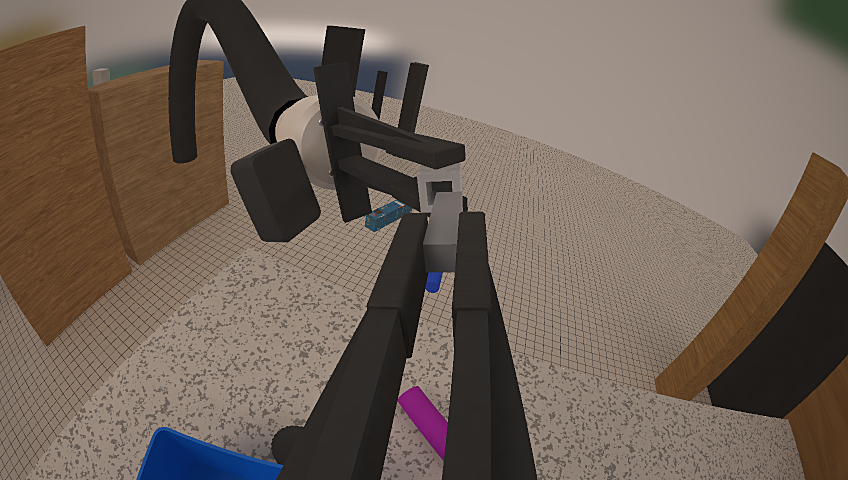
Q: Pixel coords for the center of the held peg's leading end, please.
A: (449, 203)

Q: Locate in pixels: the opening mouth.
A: (439, 193)

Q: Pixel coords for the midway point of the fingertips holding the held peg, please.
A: (444, 236)

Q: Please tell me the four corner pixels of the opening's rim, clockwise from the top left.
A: (425, 181), (451, 180), (453, 204), (428, 205)

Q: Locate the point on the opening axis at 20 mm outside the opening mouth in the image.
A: (434, 219)

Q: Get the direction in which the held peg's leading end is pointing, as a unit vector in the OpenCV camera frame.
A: [0.13, -0.51, 0.85]

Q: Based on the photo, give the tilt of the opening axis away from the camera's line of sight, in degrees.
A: 24°

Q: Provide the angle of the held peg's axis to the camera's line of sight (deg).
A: 25°

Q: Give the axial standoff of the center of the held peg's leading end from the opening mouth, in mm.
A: 10.5 mm

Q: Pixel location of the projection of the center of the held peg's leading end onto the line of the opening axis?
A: (437, 205)

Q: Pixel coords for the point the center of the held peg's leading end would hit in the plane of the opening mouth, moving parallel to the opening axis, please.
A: (451, 191)

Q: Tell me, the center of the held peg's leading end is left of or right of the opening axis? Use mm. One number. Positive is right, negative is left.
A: 4.0

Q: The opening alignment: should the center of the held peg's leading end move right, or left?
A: Left

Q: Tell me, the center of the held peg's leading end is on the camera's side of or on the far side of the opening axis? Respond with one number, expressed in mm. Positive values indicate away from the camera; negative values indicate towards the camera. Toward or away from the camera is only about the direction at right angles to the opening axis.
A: -1.6

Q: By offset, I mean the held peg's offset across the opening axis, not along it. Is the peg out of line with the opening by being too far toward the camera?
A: Yes

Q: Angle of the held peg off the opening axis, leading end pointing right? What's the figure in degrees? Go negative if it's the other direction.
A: 1
